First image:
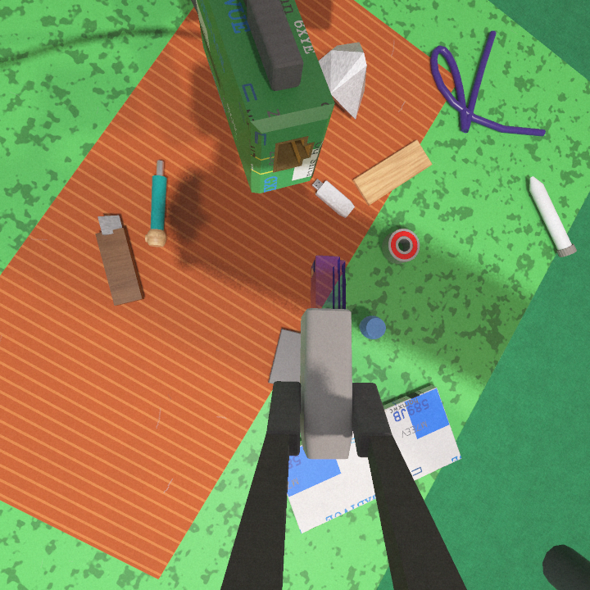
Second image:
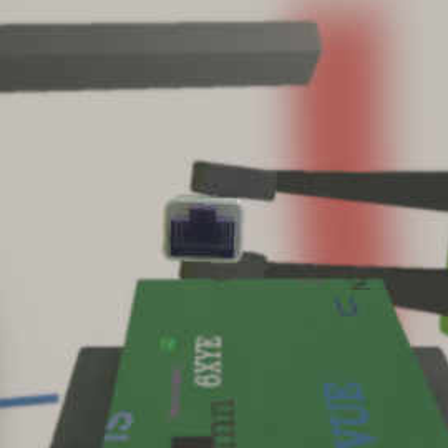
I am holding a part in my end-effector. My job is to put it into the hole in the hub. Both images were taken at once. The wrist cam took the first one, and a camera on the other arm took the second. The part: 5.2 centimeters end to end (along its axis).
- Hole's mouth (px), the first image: x=289, y=155
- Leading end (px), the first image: x=324, y=261
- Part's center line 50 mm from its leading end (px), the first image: x=324, y=446
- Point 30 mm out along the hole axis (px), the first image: x=326, y=257
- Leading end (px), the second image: x=202, y=239
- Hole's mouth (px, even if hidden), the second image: x=276, y=337
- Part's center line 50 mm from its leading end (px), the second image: x=205, y=219
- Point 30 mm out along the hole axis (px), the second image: x=263, y=247
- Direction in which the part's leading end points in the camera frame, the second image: [0.00, 0.00, -1.00]
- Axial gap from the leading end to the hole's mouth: 28.2 mm
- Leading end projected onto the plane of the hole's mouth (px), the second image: x=198, y=322
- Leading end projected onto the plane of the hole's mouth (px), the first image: x=293, y=175

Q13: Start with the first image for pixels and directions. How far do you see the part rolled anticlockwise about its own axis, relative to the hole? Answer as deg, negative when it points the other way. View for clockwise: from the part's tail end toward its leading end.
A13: 2

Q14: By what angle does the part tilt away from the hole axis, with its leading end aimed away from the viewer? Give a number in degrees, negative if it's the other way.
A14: 5

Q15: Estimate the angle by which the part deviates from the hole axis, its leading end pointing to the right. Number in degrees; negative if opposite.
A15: 19

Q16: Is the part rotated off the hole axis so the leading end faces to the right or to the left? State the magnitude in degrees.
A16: Right, 19 degrees

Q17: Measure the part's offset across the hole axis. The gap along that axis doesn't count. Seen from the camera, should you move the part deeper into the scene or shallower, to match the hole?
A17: Shallower

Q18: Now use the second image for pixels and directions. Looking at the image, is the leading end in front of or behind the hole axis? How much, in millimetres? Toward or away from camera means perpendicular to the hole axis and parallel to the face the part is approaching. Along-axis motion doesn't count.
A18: In front, 3.1 mm

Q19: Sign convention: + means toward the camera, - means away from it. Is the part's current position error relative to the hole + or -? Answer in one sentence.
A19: The error is +.

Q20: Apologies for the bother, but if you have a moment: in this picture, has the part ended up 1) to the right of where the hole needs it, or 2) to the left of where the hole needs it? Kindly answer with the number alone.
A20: 2

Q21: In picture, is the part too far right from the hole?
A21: No
